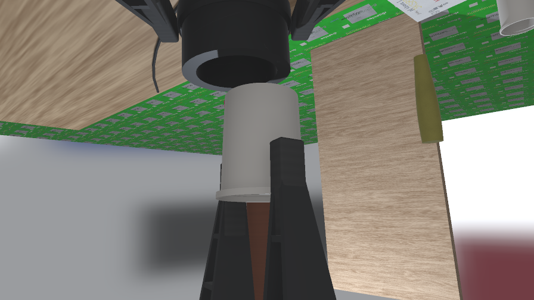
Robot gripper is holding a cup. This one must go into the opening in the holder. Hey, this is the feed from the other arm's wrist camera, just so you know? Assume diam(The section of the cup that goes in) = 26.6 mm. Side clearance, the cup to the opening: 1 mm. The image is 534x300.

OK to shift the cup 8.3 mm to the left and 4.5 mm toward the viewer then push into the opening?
No. Swing the cup's rear end 2° to the right and 5° away from the viewer, pivoting on its leading end. Then make that move, and push it straight in.
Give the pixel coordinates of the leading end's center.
[261, 99]
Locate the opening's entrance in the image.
[237, 73]
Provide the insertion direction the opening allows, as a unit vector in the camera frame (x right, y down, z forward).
[-0.05, -0.98, 0.18]
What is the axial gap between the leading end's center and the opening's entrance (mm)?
8.3 mm
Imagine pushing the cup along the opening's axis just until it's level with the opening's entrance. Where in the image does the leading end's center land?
[260, 77]
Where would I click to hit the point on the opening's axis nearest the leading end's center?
[237, 95]
